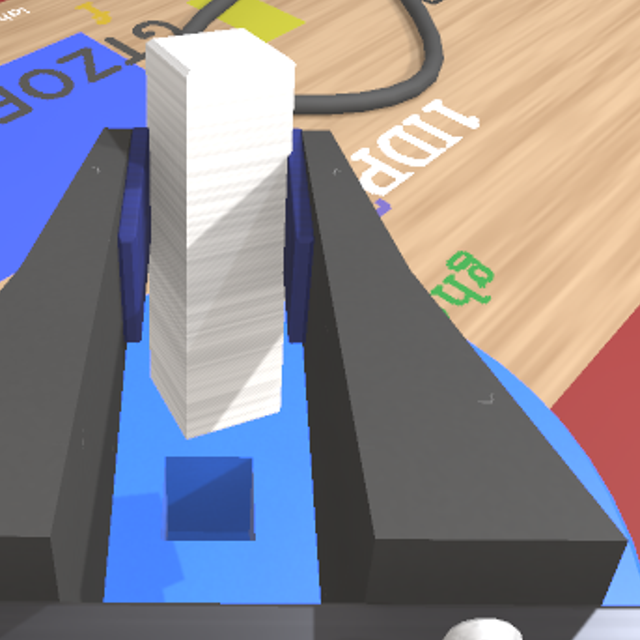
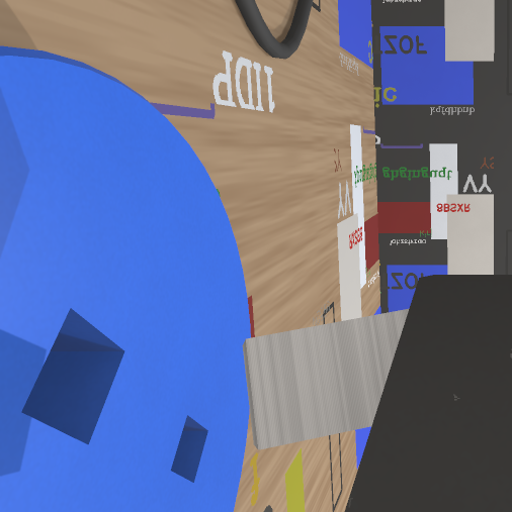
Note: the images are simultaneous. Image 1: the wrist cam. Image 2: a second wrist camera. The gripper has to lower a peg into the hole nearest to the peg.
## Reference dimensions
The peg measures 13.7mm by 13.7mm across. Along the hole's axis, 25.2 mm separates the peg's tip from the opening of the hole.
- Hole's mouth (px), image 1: [208, 497]
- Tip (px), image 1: [213, 397]
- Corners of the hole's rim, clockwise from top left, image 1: [165, 456], [252, 457], [255, 540], [160, 540]
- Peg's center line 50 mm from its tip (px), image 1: [218, 56]
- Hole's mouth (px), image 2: [79, 377]
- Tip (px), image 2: [262, 391]
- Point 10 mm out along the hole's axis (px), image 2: [152, 377]
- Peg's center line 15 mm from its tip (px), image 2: [372, 369]
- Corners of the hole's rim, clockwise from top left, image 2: [70, 307], [125, 351], [88, 445], [21, 412]
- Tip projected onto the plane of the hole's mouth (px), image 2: [77, 391]
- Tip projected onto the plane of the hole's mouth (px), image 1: [212, 507]
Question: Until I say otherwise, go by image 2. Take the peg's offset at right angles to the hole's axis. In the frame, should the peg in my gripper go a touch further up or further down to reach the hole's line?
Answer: up
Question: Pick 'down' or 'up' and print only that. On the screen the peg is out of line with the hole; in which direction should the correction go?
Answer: up
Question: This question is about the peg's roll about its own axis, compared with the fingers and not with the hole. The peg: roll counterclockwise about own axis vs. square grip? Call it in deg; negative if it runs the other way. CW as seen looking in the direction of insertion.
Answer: 24
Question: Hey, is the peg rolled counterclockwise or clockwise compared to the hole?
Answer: Counterclockwise
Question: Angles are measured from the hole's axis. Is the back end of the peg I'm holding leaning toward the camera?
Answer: No.
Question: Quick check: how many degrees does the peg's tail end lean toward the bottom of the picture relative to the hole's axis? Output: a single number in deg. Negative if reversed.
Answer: -11
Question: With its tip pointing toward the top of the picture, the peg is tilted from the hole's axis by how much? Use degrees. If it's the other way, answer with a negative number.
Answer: -11
